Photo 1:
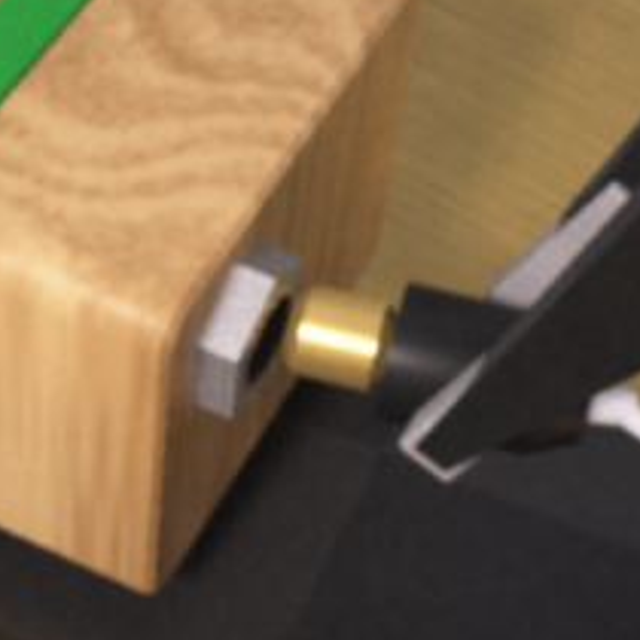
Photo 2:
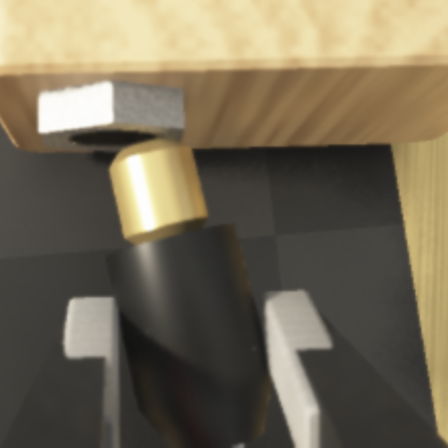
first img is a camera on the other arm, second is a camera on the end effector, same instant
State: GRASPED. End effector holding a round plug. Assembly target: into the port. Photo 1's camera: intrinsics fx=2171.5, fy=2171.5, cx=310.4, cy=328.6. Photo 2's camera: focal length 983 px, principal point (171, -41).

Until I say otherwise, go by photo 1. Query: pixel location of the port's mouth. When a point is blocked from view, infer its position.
(268, 338)

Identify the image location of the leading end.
(290, 324)

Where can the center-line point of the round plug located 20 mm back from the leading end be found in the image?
(434, 360)

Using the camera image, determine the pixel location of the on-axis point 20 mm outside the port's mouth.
(404, 396)

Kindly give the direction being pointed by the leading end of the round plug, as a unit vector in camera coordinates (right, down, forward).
[-0.97, -0.24, 0.07]

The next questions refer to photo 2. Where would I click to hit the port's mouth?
(112, 138)

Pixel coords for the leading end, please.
(147, 146)

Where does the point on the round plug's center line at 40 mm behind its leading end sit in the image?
(216, 433)

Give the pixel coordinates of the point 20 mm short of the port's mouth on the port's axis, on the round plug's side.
(114, 280)

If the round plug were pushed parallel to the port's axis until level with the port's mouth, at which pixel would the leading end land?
(147, 139)

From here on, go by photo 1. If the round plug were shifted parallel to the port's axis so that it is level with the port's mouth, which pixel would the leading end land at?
(283, 321)

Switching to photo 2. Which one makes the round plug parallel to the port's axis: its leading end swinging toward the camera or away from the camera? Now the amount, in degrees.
Away, 1°

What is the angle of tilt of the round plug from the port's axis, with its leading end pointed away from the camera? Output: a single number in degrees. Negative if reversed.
-1

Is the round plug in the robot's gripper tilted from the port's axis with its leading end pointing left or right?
Left

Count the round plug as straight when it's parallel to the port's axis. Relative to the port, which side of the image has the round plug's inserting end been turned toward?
Left

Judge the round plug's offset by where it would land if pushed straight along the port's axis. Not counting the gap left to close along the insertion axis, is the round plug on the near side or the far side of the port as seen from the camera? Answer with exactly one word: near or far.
far

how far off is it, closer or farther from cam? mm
farther, 1.8 mm

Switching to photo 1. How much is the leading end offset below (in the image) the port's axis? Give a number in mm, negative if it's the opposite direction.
-2.9

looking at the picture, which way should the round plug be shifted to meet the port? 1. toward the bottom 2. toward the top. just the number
1
